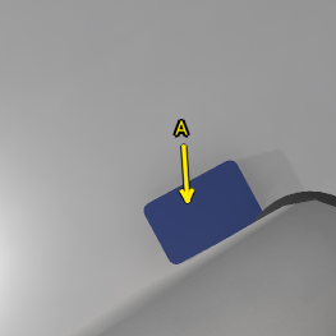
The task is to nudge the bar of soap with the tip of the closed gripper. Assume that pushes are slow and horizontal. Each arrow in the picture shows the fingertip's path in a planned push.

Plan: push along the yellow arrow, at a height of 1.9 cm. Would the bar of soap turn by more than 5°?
Yes.
